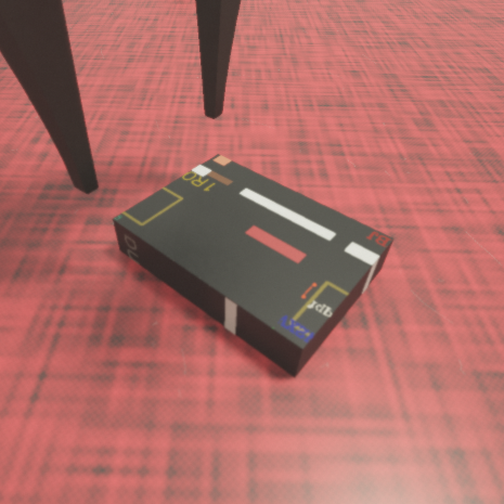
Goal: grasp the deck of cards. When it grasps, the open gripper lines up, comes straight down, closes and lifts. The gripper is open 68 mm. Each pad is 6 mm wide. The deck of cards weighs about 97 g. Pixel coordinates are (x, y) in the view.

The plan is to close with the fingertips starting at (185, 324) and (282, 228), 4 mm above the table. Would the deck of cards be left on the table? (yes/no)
yes
